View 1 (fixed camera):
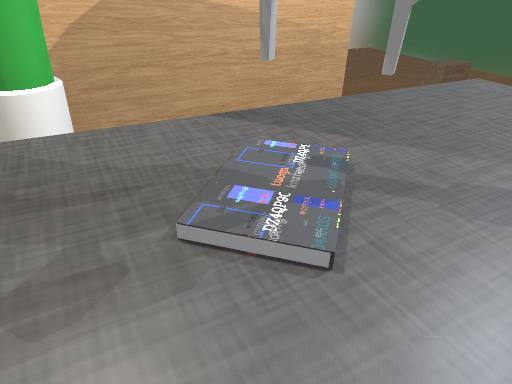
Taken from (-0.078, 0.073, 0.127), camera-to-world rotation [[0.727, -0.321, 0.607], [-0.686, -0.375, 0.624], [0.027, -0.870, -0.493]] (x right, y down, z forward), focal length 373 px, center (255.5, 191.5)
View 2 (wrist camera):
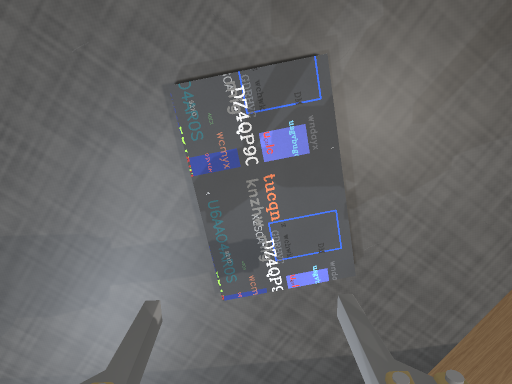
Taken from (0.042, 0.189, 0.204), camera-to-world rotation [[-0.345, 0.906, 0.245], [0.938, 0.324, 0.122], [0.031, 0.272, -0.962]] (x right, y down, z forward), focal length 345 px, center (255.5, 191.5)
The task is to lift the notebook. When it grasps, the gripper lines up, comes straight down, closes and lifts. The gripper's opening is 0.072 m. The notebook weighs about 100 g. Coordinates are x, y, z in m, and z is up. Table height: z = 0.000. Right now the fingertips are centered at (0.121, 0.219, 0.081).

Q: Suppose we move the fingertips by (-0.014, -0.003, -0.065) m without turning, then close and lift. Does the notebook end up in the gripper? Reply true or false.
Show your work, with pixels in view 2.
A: Open fingertips: (189, 221) and (314, 217)
Their height above the table: 0.017 m
Way in: clear.
Between the pads: nothing. They close 0.005 m short of it.
Answer: false

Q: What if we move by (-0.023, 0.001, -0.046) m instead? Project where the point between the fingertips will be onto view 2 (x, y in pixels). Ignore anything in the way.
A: (265, 219)

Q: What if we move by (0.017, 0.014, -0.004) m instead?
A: (265, 344)

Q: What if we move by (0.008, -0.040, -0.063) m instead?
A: (178, 234)

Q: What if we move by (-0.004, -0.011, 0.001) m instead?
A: (228, 294)

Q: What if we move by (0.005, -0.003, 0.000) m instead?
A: (238, 315)

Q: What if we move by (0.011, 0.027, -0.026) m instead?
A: (292, 311)
